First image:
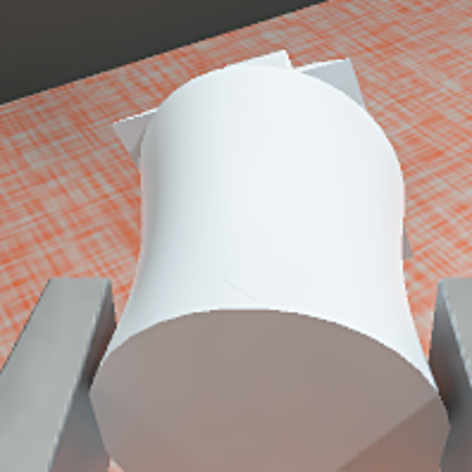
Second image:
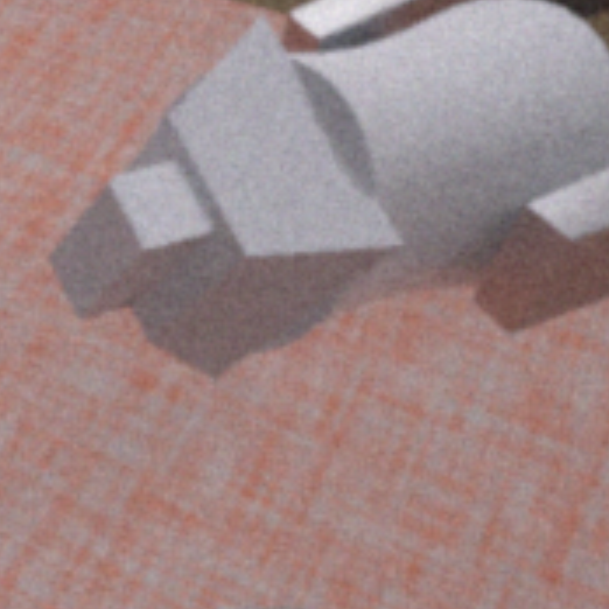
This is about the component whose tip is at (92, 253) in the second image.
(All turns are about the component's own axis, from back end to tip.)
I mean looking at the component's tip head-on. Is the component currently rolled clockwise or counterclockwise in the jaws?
Clockwise

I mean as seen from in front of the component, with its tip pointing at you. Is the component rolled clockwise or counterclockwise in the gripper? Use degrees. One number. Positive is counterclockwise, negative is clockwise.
-18

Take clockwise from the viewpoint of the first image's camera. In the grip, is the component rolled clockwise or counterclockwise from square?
Counterclockwise

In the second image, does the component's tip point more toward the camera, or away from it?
Toward
